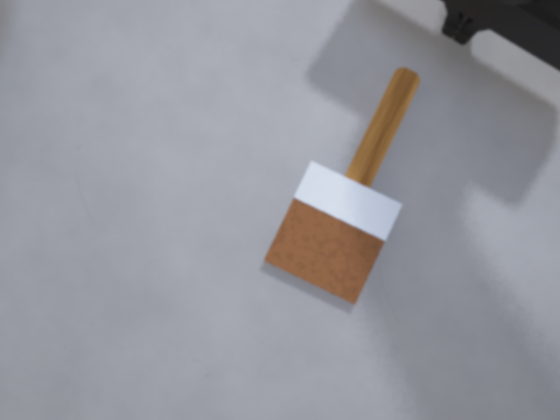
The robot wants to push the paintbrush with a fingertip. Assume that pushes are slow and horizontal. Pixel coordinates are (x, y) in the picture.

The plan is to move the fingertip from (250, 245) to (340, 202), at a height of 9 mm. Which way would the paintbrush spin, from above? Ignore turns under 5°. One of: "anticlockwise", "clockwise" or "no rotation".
anticlockwise
